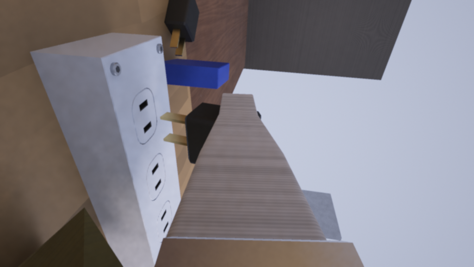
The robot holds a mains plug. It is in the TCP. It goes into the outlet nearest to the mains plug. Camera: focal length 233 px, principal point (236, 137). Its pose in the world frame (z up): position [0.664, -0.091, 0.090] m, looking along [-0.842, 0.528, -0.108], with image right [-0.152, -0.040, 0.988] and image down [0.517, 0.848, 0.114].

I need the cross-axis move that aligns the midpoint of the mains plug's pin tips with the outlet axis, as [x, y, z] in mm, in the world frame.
[0.3, -4.9, 0.0]
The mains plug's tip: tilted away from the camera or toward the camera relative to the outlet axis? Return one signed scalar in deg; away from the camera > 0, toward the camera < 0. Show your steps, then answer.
If it were straight, the mains plug would be seen about 67° from end-on
It's seen about 58° from end-on
Its rear end leans 67 - 58 = 9° toward the camera, so its tip points away from the camera
Final answer: 9
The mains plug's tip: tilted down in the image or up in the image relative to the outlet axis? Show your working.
Tip at (164, 126)
20 mm back along its center line: (199, 133)
If it were straight, that would be at (201, 130)
The difference has a component of 2.7 px down in the image
At about 1.96 px/mm, that's 2.7 / 1.96 = 1.4 mm
Its rear end leans asin(1.4 / 20) = 4° that way, so its tip points up in the image
Final answer: up
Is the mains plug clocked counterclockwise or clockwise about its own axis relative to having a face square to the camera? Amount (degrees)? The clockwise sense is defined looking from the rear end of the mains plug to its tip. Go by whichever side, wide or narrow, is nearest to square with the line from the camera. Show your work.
Across its tip, its midline runs from (162, 114) to (166, 138)
Square to the camera, that would run from (167, 113) to (162, 139)
So it's rolled about 33° counterclockwise
Final answer: 33° counterclockwise
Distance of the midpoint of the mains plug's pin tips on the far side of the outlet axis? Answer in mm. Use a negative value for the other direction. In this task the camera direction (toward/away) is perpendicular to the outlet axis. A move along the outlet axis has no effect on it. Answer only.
2.8
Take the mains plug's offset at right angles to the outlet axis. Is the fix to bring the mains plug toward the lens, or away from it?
Toward the lens, 2.8 mm.
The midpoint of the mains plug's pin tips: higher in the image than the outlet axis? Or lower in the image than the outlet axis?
lower
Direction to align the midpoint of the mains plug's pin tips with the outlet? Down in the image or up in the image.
up
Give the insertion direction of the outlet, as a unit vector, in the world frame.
[0.00, 0.00, -1.00]
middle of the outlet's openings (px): (145, 116)
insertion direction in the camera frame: [-0.99, -0.11, 0.11]
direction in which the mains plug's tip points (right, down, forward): [-0.95, -0.18, 0.25]
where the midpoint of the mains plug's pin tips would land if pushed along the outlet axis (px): (147, 124)
